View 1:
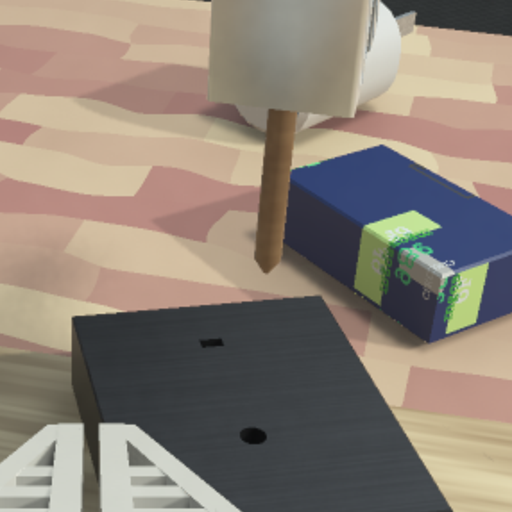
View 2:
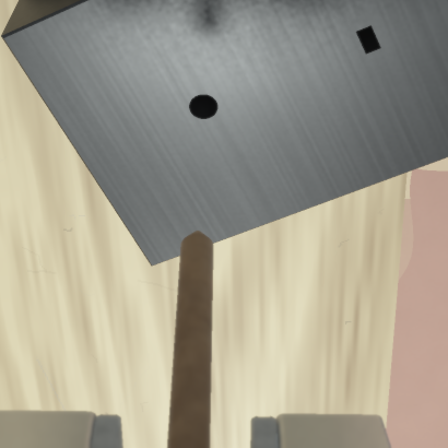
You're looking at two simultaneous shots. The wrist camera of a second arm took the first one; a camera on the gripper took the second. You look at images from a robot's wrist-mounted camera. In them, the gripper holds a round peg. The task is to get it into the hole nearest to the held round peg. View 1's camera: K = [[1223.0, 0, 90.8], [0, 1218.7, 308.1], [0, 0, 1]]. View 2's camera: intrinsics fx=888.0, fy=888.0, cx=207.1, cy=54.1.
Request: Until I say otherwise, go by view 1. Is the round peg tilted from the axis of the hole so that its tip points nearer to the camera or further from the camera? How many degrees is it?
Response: 0 degrees

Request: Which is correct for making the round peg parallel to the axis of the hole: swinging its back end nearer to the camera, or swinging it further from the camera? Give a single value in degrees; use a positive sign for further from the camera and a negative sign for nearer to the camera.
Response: 0

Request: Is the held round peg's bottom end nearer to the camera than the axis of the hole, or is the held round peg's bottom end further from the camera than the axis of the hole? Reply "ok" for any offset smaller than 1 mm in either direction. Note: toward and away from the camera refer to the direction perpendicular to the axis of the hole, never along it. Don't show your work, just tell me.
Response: ok
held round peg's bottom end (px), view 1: [266, 271]
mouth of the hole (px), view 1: [253, 435]
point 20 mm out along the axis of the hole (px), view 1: [263, 339]
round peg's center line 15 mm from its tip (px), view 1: [274, 186]
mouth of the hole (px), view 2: [203, 106]
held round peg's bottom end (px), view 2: [197, 233]
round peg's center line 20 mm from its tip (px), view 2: [192, 351]
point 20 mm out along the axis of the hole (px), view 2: [200, 179]
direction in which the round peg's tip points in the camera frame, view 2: [0.02, -0.46, 0.89]
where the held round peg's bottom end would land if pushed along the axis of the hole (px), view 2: [203, 103]
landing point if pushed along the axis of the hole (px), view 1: [249, 435]
